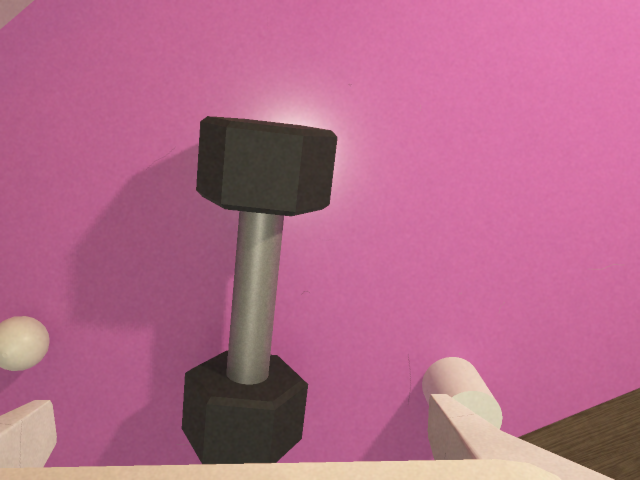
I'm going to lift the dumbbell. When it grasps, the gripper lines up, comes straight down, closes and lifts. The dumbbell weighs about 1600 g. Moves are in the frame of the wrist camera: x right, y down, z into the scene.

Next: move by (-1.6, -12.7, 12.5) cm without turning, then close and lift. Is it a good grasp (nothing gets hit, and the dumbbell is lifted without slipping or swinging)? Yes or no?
No

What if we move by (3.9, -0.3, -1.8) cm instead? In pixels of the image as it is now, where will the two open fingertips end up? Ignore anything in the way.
(173, 433) and (591, 426)
